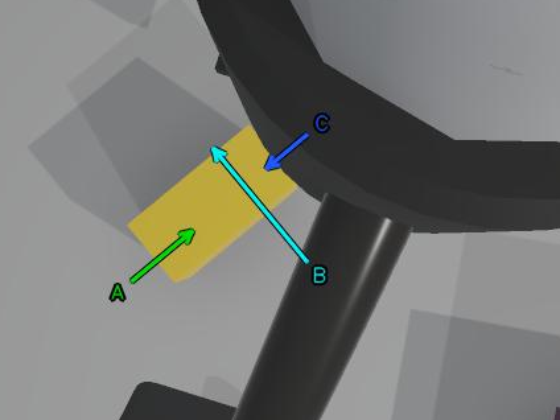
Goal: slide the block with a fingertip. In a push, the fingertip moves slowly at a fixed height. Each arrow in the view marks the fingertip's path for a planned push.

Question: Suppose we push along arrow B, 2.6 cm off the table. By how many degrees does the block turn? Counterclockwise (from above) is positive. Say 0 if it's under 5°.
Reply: 60
